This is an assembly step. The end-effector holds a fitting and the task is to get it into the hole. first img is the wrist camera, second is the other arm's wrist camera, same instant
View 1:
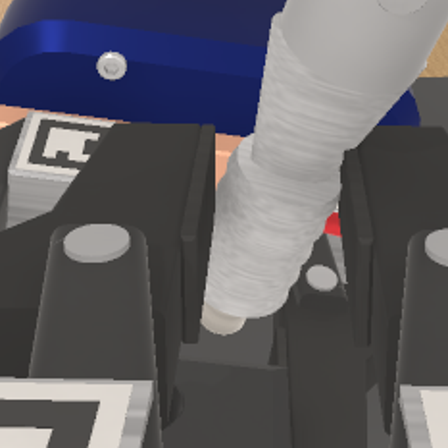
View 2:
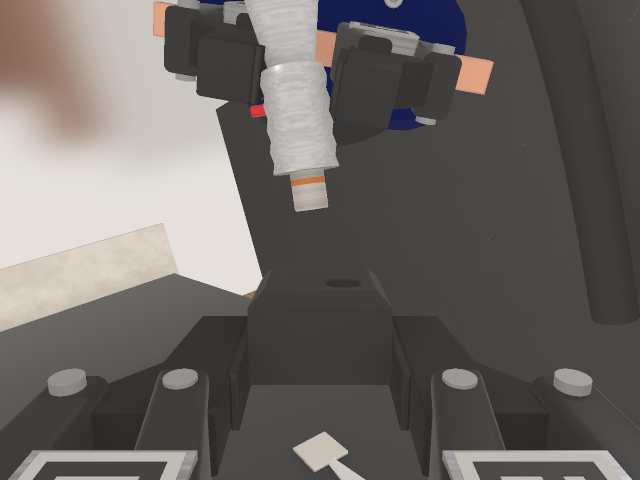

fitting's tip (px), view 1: [219, 311]
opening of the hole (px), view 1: [153, 400]
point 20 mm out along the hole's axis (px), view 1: [174, 284]
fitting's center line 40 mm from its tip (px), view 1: [348, 45]
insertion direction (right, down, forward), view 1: [-0.16, 0.83, 0.53]
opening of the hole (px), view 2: [342, 282]
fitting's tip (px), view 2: [311, 209]
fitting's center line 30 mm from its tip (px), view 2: [286, 34]
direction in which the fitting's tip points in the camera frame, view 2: [0.14, 0.99, 0.08]
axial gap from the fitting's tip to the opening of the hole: 13.7 mm
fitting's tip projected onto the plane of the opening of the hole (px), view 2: [312, 285]
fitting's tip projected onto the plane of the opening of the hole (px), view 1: [202, 388]
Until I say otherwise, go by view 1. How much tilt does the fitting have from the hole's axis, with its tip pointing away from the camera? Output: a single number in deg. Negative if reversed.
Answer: 2.8
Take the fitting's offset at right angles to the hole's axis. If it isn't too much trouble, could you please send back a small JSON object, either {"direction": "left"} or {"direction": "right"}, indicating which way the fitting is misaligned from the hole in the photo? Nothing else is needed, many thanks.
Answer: {"direction": "right"}
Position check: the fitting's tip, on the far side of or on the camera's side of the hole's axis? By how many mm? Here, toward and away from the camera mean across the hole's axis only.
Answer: far side, 2.9 mm
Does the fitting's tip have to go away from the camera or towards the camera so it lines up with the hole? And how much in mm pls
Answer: towards, 2.9 mm
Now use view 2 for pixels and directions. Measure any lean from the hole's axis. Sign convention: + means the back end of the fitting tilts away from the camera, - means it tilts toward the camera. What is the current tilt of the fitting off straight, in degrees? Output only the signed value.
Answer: +3.6
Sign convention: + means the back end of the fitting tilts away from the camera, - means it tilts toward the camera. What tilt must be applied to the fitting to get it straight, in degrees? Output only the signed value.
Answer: -3.6
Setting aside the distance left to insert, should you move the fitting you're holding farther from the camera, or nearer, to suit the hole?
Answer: Farther
